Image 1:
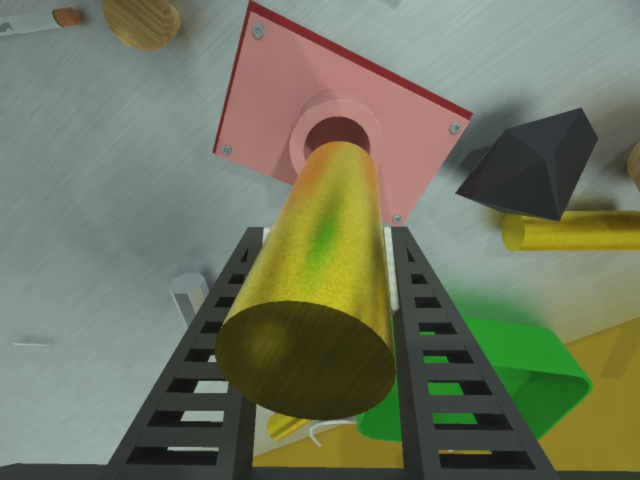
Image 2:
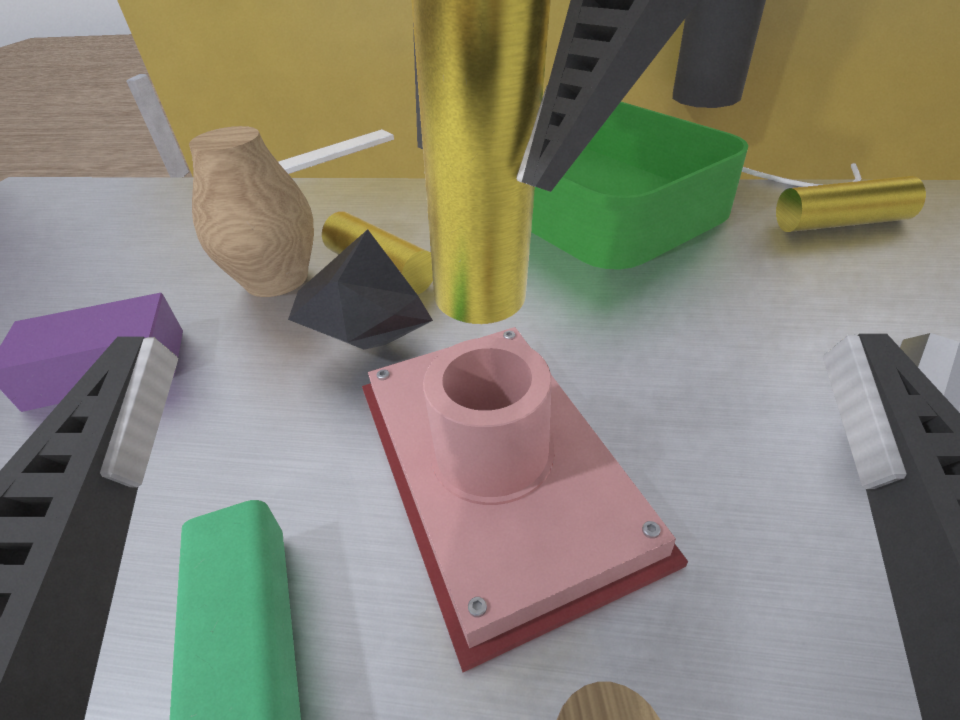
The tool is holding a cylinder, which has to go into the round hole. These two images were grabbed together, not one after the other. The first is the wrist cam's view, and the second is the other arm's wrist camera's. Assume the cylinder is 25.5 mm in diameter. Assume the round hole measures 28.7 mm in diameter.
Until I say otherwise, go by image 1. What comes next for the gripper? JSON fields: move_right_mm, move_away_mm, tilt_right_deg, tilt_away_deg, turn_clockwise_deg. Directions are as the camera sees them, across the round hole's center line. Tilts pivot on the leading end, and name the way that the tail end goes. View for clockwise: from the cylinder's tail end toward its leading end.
{"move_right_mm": 0.1, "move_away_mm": 0.6, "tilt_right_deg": 6, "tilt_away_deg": 2, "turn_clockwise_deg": 0}
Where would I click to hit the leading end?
(339, 179)
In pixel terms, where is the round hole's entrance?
(336, 151)
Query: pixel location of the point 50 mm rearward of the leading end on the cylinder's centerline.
(322, 266)
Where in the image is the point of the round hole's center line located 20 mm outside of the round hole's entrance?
(338, 167)
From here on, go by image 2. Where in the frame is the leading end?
(479, 292)
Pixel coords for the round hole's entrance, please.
(487, 377)
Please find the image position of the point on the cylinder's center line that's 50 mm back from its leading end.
(480, 109)
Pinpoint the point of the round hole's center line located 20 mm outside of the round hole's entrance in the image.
(483, 328)
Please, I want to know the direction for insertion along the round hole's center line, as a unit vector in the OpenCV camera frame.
[0.05, 0.74, 0.66]
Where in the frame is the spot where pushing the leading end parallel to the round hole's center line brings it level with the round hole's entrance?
(486, 378)
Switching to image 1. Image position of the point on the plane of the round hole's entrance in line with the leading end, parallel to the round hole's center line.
(336, 150)
